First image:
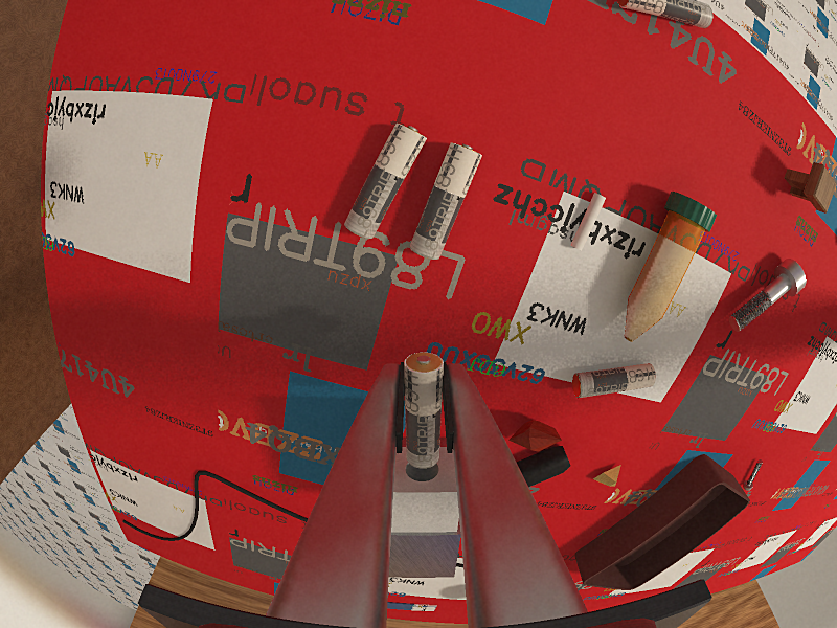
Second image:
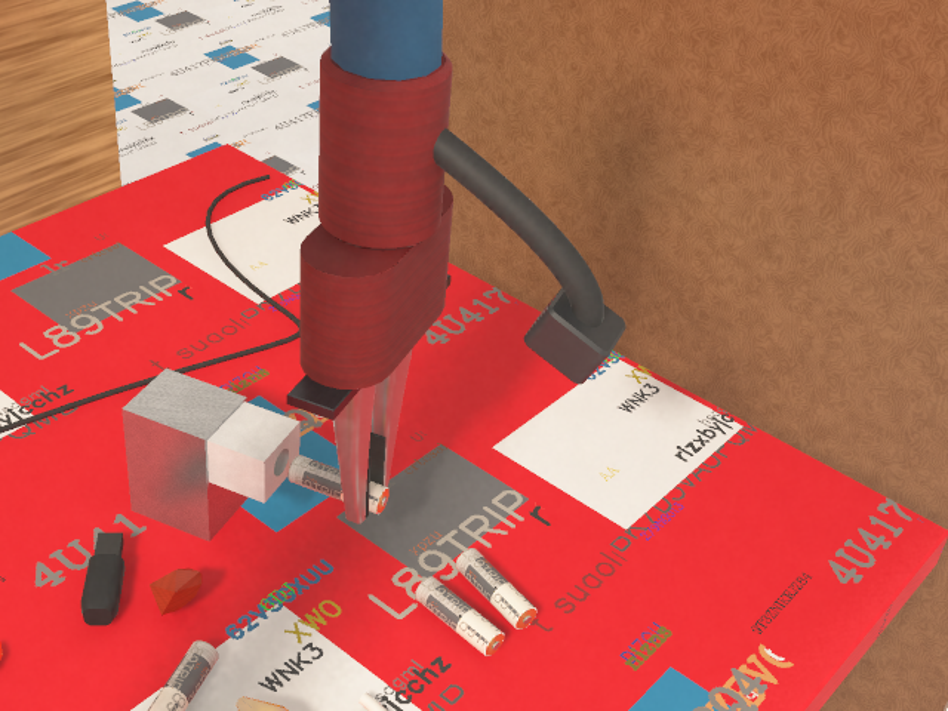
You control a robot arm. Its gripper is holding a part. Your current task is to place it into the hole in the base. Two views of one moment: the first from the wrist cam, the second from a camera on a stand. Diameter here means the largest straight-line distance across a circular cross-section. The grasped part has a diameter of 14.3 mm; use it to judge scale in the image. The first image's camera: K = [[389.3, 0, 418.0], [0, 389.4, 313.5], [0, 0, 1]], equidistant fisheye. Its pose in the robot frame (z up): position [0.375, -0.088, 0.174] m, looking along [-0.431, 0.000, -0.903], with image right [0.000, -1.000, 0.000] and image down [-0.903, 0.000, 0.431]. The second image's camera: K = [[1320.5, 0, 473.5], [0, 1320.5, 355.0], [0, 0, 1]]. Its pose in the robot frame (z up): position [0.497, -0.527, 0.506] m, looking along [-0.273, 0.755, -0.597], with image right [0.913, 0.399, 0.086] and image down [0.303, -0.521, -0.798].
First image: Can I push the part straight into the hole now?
Yes. It's lined up and straight, so slide it straight in.
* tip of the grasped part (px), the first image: (422, 457)
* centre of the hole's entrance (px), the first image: (422, 469)
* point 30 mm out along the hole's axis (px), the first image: (422, 419)
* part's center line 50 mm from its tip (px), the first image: (423, 361)
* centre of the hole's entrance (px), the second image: (281, 462)
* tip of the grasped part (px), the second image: (294, 468)
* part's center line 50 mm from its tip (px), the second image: (383, 501)
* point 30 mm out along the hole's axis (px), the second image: (333, 481)
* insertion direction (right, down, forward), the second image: [-0.91, -0.30, 0.27]
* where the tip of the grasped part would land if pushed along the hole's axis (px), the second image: (281, 463)
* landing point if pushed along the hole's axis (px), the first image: (422, 468)
